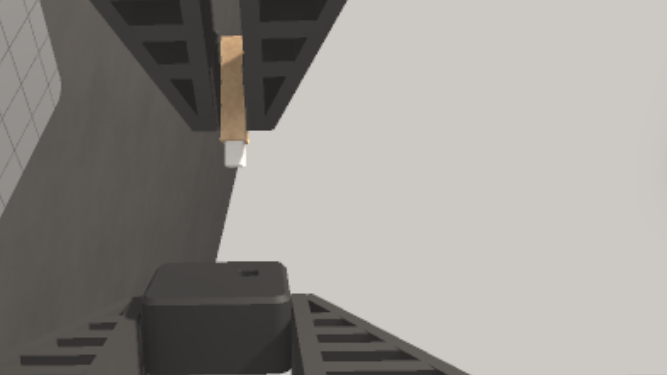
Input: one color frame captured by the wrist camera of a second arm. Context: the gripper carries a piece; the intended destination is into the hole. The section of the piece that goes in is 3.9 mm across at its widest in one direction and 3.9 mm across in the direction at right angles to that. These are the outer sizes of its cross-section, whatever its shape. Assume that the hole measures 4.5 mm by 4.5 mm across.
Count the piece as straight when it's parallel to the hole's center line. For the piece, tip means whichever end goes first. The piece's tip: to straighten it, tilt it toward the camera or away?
Away, by 14°.
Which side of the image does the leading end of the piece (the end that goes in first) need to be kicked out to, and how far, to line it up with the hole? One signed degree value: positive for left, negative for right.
-2°
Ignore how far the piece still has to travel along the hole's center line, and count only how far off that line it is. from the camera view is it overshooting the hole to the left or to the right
to the left
